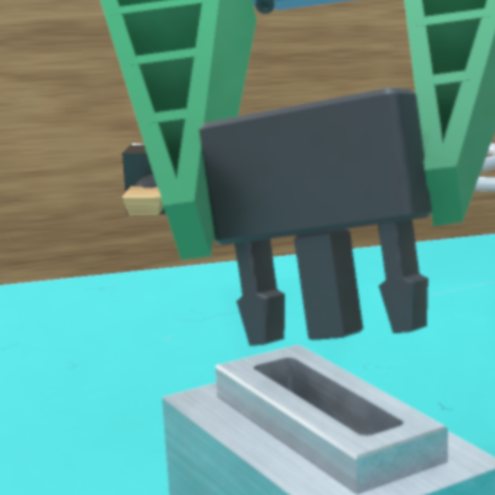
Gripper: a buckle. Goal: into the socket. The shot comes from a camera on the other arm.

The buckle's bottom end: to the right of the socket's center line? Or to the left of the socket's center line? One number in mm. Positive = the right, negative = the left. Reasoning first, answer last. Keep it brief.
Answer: Lower end at (336, 336), socket at (324, 393)
Gap along the axis ≈ 9.8 mm
Pushed straight in, it lands at (337, 388)
Its miss has a component of 13.4 px to the right
Scale that way ≈ 5.77 px/mm
Offset = 13.4 / 5.77 = 2.3 mm
Final answer: +2.3
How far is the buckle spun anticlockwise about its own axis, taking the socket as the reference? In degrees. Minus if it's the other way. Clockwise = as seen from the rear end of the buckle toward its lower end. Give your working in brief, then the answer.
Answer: Across its lower end, its midline runs from (258, 343) to (419, 329)
Matched to the socket, that would run from (290, 336) to (388, 337)
So it's rolled about 28° anticlockwise
Final answer: +28
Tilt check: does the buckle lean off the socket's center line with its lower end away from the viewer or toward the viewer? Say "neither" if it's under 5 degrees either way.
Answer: toward
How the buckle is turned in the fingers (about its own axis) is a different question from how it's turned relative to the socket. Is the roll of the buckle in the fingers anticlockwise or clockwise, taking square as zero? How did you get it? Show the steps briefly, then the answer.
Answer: Across its lower end, its midline runs from (258, 343) to (419, 329)
Square in the fingers, that would run from (244, 349) to (428, 324)
So it's rolled about 24° clockwise
Final answer: clockwise
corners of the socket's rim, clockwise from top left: (249, 366), (290, 355), (408, 423), (364, 438)
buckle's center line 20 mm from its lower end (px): (320, 221)
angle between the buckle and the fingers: 55 degrees
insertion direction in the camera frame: [-0.01, 0.95, 0.31]
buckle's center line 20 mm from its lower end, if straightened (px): (333, 224)
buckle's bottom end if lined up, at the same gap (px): (323, 340)
